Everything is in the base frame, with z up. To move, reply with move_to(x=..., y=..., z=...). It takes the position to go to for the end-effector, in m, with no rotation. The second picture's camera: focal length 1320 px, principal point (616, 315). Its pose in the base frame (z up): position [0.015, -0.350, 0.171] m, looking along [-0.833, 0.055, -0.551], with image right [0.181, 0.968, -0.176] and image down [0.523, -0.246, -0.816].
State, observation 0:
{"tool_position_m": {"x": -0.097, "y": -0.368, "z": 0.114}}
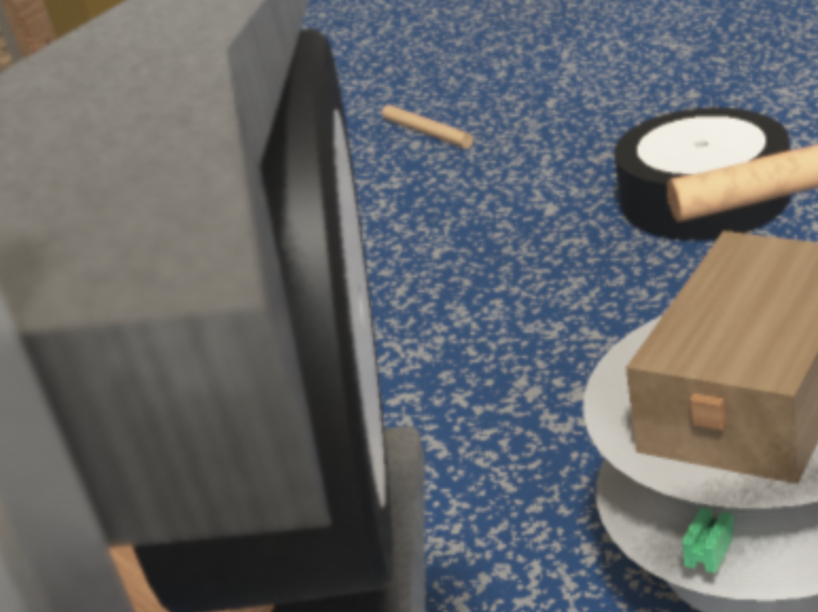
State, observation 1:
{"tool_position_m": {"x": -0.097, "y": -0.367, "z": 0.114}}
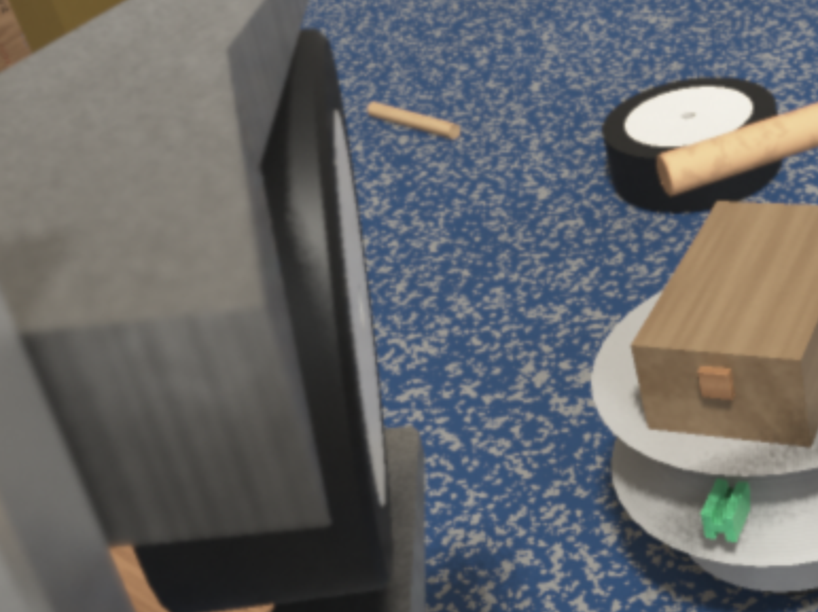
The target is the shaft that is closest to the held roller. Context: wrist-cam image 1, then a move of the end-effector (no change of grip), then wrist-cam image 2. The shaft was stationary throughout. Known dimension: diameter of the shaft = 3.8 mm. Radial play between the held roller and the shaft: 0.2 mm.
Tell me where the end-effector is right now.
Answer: {"x": -0.097, "y": -0.367, "z": 0.114}
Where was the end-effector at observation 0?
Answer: {"x": -0.097, "y": -0.368, "z": 0.114}
